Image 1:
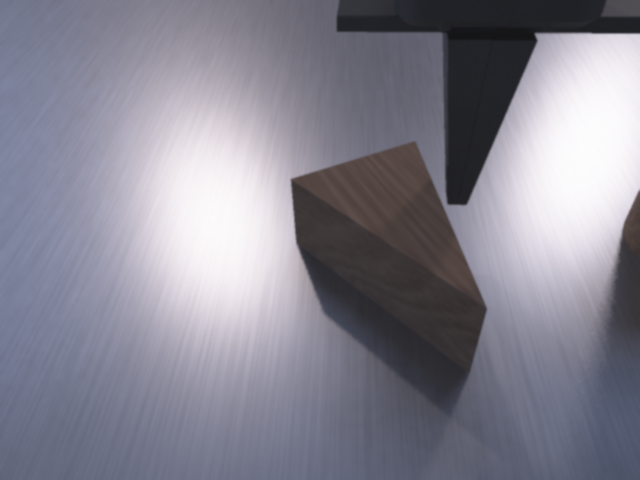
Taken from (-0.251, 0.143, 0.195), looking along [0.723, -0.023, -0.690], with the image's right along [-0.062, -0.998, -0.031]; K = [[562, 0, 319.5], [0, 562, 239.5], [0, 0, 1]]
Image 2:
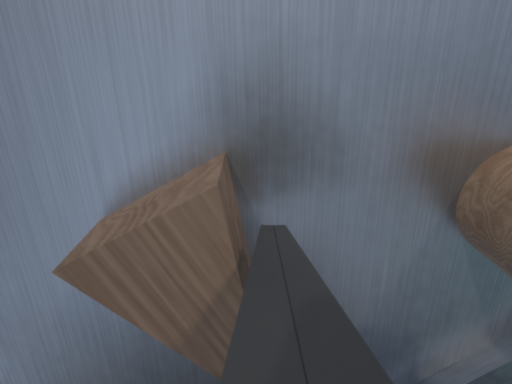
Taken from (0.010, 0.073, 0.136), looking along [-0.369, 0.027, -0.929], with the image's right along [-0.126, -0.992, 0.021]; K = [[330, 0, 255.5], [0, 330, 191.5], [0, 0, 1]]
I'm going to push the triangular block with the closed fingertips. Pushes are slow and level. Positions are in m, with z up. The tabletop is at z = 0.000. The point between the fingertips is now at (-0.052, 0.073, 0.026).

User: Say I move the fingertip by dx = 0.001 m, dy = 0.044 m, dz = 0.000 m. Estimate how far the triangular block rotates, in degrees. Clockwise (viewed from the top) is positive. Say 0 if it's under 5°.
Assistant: -38

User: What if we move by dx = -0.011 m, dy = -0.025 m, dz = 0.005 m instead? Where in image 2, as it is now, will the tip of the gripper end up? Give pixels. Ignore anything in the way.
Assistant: (341, 259)
